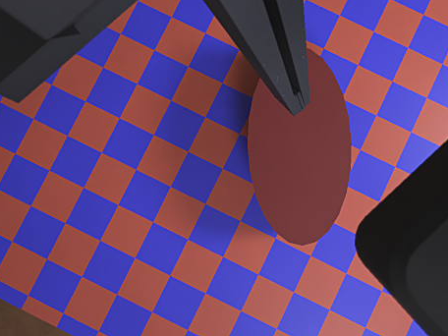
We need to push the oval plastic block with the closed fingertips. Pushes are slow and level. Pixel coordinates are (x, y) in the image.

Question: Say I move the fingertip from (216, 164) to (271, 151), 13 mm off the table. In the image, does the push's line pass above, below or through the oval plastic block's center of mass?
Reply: Through it

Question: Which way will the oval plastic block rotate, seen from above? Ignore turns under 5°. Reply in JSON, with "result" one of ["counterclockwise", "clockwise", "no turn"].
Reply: {"result": "no turn"}
